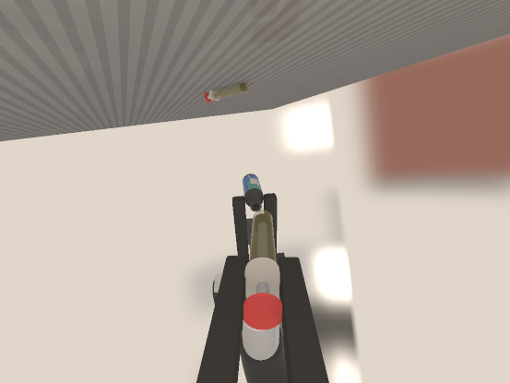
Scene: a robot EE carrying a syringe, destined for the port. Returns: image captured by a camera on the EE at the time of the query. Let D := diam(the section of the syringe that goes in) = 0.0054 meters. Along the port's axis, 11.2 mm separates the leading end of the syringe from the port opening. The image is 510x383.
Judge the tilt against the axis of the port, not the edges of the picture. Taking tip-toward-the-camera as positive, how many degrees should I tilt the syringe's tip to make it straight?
3.1 degrees
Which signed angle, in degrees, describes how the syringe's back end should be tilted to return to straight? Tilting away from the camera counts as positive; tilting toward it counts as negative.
+3.1°
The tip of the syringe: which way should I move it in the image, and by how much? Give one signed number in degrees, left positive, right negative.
6.4°
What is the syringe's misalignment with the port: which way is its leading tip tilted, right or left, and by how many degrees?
Right, 6.4 degrees
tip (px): (262, 211)
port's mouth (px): (255, 206)
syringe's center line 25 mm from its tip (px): (262, 226)
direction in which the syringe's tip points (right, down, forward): [0.00, -0.27, 0.96]
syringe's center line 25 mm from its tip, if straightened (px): (266, 227)
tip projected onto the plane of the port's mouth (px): (261, 205)
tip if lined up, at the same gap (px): (257, 212)
